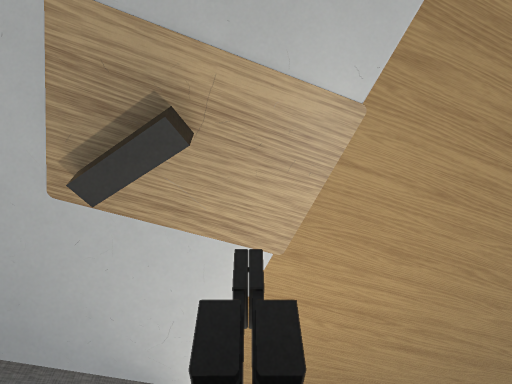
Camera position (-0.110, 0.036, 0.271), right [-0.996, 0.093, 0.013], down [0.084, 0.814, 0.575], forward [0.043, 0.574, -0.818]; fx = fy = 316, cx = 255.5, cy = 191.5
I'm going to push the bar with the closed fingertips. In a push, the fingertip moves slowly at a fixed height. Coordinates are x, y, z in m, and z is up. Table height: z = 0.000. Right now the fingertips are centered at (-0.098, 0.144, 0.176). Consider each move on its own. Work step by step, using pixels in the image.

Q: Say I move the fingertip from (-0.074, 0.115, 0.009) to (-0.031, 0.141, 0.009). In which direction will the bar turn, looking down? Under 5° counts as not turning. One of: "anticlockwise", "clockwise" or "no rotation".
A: Center of mass: (129, 159)
Path: (217, 90) to (173, 124)
The line of the push goes through the center of mass.
That leaves almost no lever to turn it.
Answer: no rotation

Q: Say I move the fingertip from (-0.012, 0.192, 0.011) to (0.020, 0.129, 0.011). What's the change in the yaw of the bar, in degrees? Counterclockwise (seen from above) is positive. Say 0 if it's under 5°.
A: Center of mass: (129, 159)
Path: (167, 177) to (111, 118)
Looking along the push, its line passes 0.015 m right of the center of mass.
Pushing on the right turns it counterclockwise.
Answer: 52
